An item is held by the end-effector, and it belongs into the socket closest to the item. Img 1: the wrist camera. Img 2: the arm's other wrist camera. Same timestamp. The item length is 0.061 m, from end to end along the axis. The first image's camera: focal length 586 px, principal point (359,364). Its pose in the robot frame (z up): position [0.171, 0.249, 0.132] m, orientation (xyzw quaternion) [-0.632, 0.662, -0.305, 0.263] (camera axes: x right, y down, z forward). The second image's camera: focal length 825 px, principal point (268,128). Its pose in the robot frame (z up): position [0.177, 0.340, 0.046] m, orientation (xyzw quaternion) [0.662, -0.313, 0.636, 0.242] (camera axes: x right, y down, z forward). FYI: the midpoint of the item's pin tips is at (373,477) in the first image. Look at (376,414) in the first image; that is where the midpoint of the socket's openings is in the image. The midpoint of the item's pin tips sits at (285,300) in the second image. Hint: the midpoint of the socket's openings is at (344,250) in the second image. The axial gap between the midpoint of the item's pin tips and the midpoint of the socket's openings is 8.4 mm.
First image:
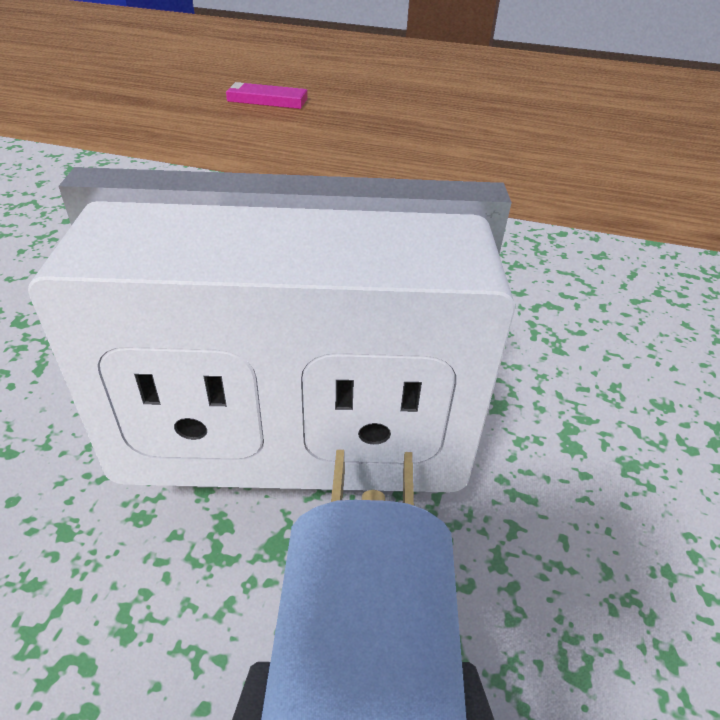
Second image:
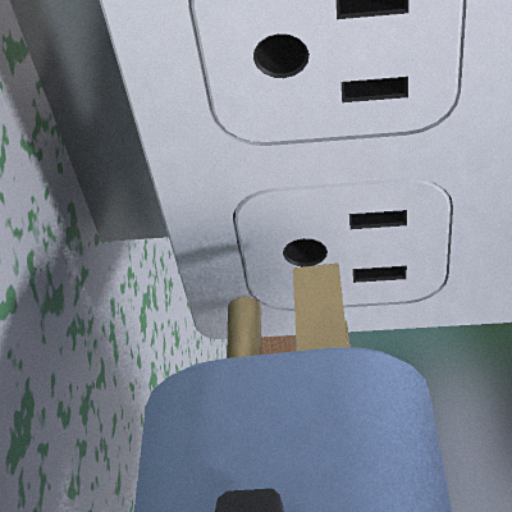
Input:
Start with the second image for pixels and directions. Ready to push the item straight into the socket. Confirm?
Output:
Not yet. Swing the item's back end 3° further from the camera, pivoting on its tip. Turn it 2° clockwise, as seen from its back end. Shift the item 9.0 mm to the right. Then guide it straight in.
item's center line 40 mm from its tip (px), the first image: (365,698)
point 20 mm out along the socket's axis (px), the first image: (378,500)
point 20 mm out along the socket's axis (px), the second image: (354,369)
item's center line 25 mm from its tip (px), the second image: (291,468)
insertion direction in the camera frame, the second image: [0.00, -0.68, 0.74]
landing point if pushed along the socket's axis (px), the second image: (284,253)
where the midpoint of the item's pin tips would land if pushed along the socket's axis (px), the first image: (373,443)
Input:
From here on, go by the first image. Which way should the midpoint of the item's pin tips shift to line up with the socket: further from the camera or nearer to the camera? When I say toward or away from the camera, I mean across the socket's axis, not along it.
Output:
nearer
